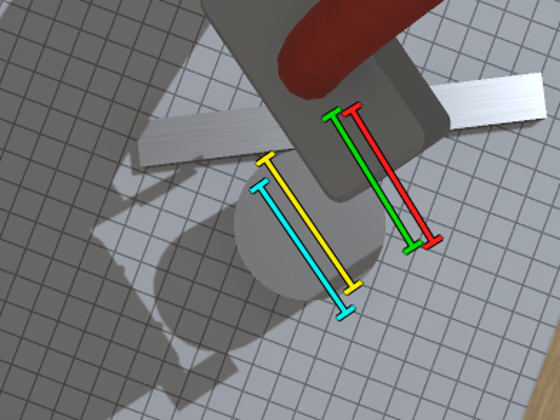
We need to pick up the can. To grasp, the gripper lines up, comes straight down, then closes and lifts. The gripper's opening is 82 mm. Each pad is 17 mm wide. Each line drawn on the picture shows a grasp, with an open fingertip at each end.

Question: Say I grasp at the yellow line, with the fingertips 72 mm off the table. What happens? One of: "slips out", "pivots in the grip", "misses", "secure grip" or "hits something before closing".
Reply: secure grip
